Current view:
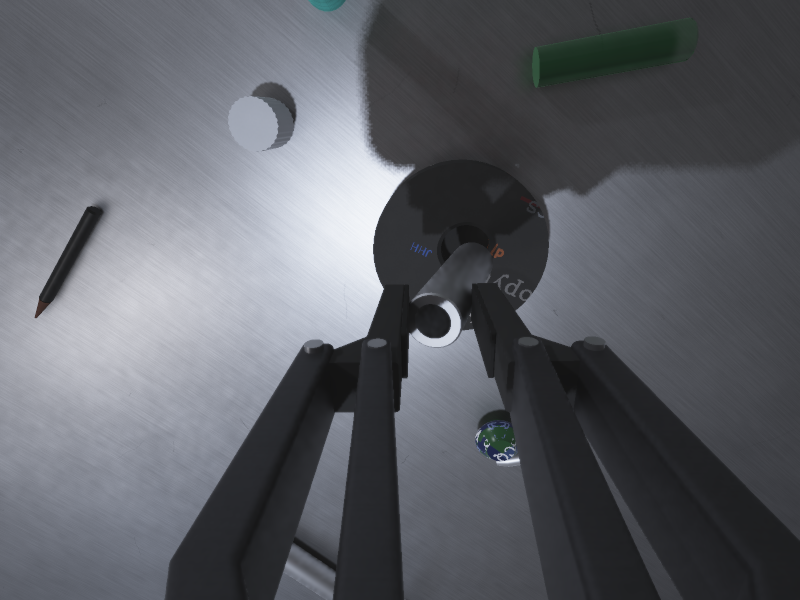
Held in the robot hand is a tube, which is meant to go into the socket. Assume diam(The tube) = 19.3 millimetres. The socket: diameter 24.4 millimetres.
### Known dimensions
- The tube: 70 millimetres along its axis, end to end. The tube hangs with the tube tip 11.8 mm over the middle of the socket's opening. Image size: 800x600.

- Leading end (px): (471, 262)
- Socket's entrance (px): (465, 250)
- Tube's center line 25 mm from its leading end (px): (461, 279)
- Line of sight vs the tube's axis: 19°
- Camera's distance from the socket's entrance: 21.1 cm
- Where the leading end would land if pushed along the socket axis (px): (470, 255)
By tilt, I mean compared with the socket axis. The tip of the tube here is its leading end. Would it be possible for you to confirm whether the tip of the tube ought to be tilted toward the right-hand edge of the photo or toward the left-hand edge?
It ought to be tilted toward the left-hand edge.
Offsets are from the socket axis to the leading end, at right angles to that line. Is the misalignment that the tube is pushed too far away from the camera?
Yes
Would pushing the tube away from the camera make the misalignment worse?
Yes
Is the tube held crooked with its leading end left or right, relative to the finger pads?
Right
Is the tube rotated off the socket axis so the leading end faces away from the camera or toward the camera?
Away
